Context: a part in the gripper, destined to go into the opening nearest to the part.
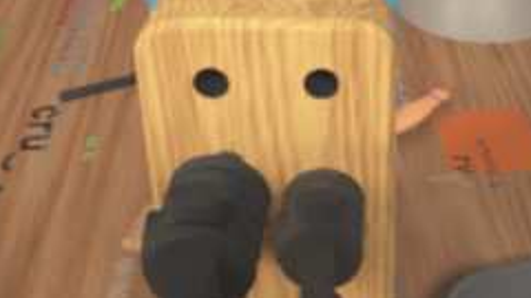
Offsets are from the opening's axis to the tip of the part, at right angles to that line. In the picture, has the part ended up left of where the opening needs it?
No

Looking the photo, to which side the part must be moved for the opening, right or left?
Left

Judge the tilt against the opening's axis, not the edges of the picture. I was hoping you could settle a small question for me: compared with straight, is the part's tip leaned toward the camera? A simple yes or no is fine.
Yes

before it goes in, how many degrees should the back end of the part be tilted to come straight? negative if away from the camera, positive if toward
+3°
